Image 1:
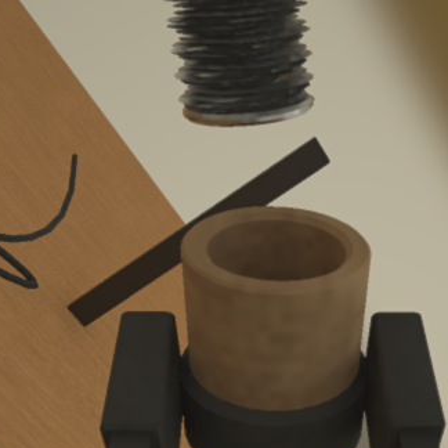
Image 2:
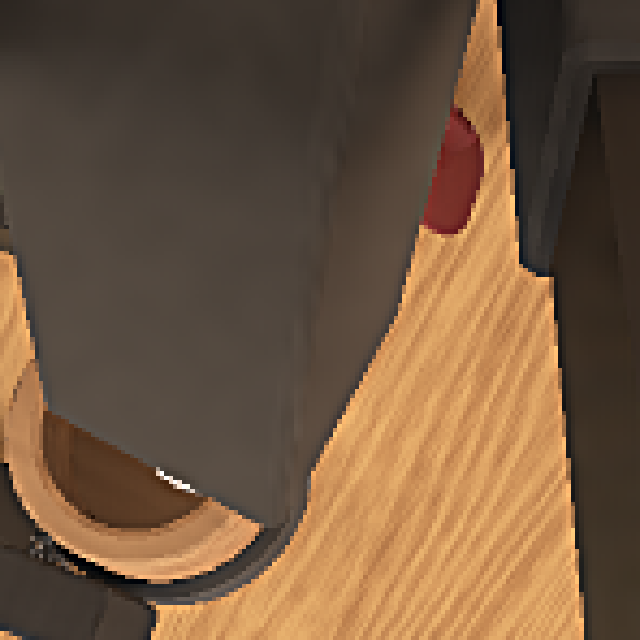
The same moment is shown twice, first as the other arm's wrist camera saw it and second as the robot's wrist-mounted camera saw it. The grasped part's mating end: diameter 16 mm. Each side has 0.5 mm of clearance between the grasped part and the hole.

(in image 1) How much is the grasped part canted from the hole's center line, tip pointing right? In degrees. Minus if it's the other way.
7
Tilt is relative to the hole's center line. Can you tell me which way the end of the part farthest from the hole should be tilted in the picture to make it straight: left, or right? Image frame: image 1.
Right
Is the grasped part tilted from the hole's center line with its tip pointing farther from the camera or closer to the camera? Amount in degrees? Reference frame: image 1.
5° closer
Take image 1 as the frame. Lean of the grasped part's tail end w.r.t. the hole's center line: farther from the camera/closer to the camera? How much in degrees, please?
5° farther
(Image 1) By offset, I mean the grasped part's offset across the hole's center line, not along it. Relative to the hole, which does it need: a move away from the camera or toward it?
toward
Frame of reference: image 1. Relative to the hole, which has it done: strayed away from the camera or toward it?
away
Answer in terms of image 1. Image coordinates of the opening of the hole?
[277, 243]
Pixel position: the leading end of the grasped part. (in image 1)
[249, 111]
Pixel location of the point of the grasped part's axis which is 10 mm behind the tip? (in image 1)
[237, 14]
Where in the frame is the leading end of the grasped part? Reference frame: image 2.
[222, 400]
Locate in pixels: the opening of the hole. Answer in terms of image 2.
[137, 428]
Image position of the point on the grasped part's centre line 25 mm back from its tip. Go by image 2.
[226, 316]
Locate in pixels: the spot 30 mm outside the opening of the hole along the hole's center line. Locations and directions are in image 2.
[76, 369]
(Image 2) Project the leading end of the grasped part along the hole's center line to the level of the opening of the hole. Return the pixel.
[239, 423]
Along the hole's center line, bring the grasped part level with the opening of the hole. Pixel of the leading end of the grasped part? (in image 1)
[249, 215]
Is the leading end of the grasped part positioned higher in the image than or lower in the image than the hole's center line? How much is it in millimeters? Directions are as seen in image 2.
0.4 mm higher
